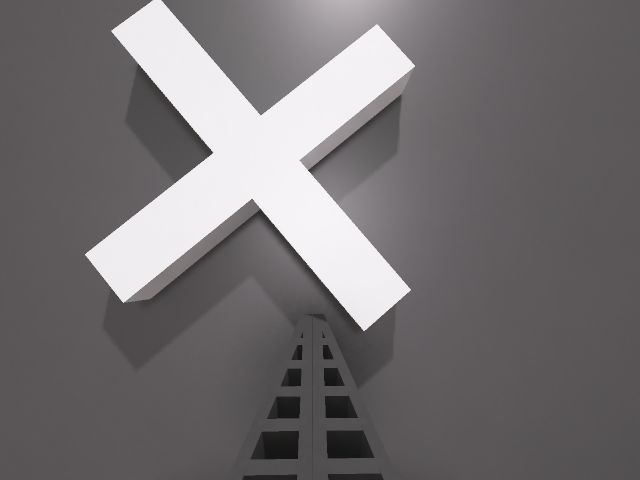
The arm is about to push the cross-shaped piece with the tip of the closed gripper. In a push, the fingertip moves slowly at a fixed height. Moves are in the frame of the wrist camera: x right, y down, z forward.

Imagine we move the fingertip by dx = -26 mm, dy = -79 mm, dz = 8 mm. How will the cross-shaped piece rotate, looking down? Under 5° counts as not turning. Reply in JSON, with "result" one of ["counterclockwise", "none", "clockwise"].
{"result": "none"}

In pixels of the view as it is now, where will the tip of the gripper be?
(252, 138)

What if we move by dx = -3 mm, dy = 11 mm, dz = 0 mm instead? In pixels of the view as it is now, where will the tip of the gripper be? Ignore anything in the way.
(304, 350)
